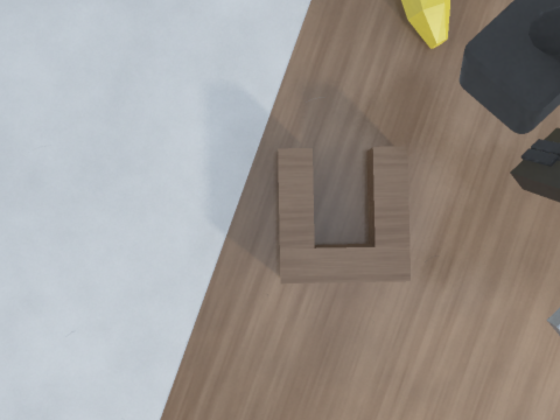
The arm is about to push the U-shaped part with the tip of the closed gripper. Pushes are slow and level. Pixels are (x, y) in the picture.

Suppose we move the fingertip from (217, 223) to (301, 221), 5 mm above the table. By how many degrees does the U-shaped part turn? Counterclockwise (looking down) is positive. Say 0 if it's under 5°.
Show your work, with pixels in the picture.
In the picture, it goes mostly right.
The center of mass is at (342, 223).
The push's line passes through the center of mass.
Pushing right, through the center of mass, slides it with almost no turn.
Answer: 0
